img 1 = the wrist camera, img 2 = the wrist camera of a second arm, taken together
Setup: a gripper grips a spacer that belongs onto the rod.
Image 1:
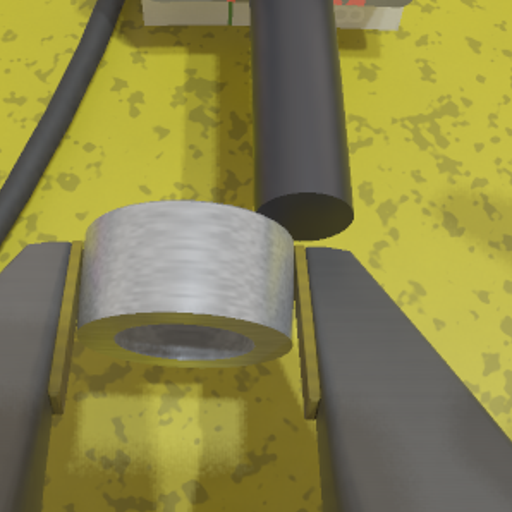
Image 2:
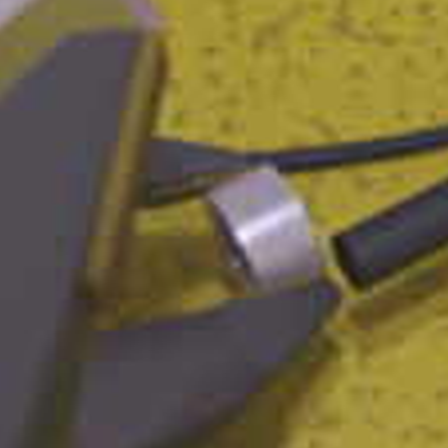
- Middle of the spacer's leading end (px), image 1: [189, 242]
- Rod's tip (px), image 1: [304, 218]
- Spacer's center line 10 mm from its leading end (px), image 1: [185, 313]
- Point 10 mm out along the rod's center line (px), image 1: [307, 285]
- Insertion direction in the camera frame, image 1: [0.01, -0.92, 0.39]
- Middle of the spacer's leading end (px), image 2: [295, 222]
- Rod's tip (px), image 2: [347, 264]
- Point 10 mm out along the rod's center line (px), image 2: [305, 285]
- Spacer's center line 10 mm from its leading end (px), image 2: [253, 245]
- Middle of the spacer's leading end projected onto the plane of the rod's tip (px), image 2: [307, 217]
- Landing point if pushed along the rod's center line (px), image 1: [189, 224]
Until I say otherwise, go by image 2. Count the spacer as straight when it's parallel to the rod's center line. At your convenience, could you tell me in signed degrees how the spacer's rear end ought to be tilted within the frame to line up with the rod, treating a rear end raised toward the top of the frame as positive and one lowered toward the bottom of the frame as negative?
+1.5°
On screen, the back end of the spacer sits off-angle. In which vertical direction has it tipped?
Down
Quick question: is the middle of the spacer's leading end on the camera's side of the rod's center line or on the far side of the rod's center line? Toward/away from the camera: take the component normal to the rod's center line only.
Far side
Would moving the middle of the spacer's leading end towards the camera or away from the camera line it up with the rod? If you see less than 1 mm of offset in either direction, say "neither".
Towards
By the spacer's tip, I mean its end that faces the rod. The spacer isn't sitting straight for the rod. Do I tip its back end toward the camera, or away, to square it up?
Toward
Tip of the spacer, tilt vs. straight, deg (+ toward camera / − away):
6.2°
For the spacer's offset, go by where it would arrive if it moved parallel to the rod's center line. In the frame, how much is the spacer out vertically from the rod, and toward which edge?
12 mm, toward the top edge
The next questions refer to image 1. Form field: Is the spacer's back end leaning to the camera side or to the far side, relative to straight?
The back end leans 6.1° to the far side.
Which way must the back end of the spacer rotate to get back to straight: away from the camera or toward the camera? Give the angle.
Toward the camera, 6.1°
